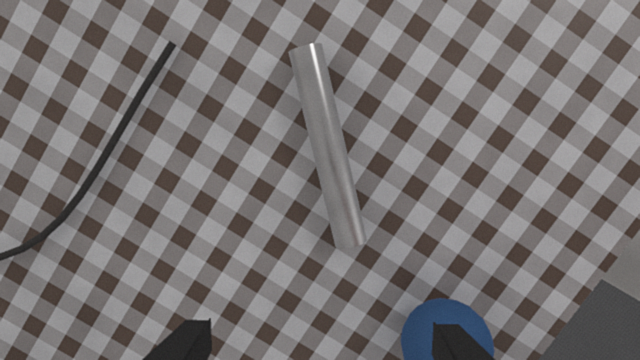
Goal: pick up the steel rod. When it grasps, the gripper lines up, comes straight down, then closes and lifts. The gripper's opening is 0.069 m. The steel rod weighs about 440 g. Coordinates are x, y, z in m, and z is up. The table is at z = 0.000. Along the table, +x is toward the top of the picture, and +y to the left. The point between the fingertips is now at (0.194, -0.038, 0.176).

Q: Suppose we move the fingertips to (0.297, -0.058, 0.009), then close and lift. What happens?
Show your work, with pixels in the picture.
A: Open fingertips: (301, 64) and (404, 65)
Their height above the table: 0.009 m
Way in: a finger hits the steel rod at (300, 53).
Answer: A finger hits the steel rod on the way in.
